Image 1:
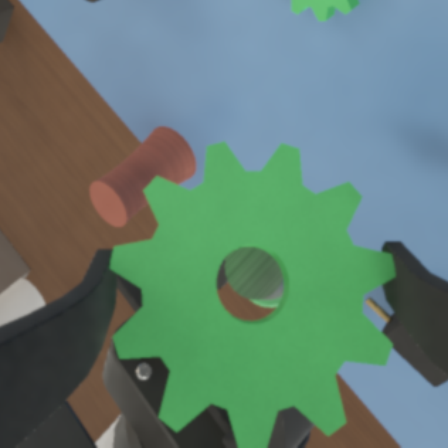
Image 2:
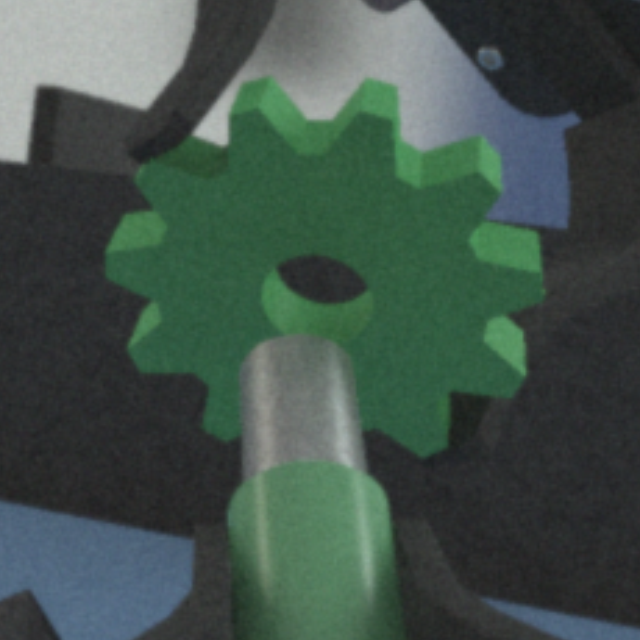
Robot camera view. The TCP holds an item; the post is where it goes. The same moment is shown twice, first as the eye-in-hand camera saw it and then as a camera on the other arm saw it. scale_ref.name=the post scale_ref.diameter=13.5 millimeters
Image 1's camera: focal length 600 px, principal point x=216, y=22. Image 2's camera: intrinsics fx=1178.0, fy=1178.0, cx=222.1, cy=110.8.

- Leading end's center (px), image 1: x=249, y=282
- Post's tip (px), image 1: x=254, y=266
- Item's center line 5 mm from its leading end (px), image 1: x=251, y=283
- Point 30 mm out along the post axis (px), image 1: x=222, y=257
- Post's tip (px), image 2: x=296, y=373
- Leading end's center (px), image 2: x=316, y=301
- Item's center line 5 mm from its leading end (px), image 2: x=321, y=278
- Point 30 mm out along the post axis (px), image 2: x=282, y=207
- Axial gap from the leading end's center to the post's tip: 0.99 cm
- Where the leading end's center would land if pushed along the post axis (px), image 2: x=323, y=362
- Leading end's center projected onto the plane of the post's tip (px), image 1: x=258, y=283

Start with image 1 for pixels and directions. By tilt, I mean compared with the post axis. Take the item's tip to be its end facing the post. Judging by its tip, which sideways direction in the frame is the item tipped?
Left

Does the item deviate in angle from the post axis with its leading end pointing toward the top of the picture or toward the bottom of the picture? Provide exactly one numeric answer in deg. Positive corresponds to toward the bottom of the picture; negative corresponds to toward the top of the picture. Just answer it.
-1.9

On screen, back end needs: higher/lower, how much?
Higher, 1.9°

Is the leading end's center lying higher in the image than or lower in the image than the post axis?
Lower

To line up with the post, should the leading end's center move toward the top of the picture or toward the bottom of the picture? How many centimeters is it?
Up, 0.36 cm

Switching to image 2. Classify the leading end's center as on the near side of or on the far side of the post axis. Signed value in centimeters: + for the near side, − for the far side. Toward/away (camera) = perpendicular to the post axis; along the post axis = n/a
0.15

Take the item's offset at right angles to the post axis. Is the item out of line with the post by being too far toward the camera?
Yes
